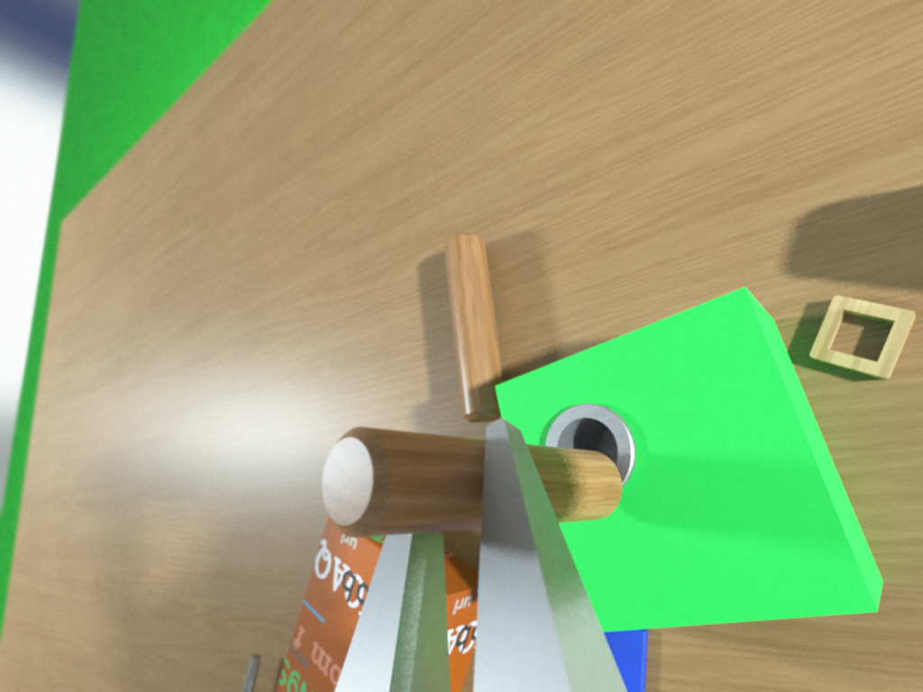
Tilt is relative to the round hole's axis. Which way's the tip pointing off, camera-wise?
Toward the camera.
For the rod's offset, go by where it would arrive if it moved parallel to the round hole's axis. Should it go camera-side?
No.
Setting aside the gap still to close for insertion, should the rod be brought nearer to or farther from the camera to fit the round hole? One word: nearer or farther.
farther
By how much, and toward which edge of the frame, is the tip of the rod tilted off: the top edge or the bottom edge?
1.6° toward the bottom edge
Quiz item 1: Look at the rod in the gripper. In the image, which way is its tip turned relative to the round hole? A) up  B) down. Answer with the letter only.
B
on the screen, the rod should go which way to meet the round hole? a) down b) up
b
